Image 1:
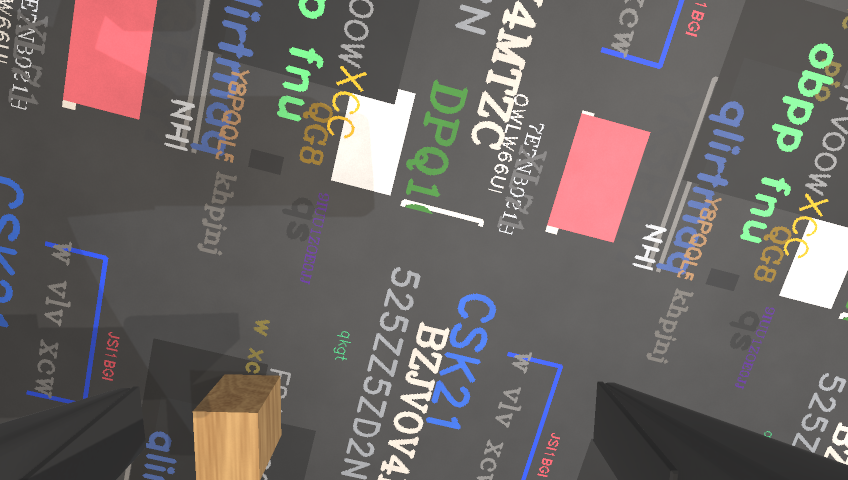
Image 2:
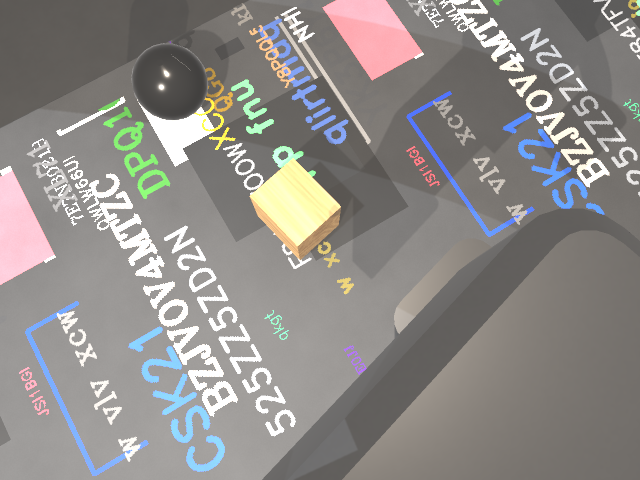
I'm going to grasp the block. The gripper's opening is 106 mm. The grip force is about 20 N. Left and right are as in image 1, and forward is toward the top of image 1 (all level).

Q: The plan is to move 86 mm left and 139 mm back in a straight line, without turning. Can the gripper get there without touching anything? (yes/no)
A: yes
